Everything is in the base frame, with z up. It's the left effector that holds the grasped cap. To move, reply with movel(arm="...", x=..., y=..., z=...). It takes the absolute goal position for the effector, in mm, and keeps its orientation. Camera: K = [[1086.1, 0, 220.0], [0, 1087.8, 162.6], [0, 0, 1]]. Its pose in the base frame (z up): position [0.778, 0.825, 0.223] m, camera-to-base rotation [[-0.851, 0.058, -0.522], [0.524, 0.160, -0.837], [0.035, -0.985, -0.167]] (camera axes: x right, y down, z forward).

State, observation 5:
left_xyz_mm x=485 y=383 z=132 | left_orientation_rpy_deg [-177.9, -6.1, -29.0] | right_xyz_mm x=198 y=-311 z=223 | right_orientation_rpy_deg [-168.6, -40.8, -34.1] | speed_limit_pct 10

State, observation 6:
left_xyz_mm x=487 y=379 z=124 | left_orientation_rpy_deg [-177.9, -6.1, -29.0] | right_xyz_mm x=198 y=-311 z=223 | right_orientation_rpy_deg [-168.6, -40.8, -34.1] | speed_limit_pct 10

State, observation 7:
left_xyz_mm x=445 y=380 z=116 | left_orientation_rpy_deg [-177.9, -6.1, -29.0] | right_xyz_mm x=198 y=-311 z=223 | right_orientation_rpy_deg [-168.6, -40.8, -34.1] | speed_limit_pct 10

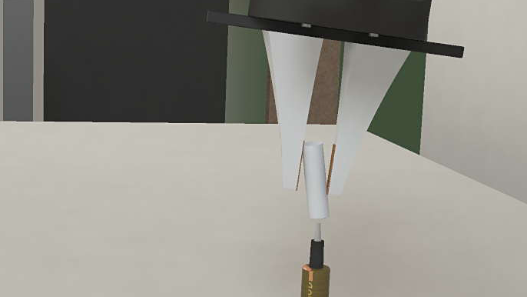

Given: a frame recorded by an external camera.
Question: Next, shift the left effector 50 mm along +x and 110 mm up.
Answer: movel(arm="left", x=495, y=380, z=226)
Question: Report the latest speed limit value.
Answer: 10%
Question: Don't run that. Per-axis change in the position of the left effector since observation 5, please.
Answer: x=-40 y=-3 z=-16
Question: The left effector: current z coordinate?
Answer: 116 mm
